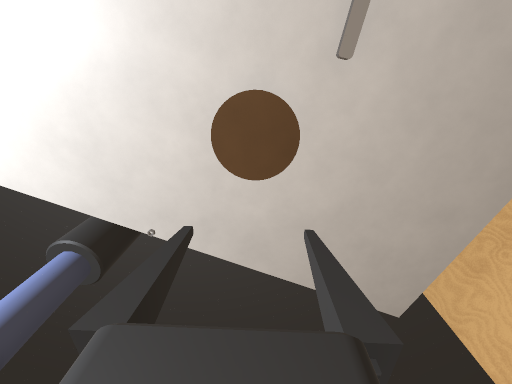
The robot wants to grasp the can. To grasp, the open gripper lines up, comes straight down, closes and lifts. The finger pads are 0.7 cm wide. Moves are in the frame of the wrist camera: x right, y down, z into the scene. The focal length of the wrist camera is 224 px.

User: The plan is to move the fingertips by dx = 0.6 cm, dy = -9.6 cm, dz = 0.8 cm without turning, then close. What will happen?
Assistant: It's held firmly, and lifts cleanly.
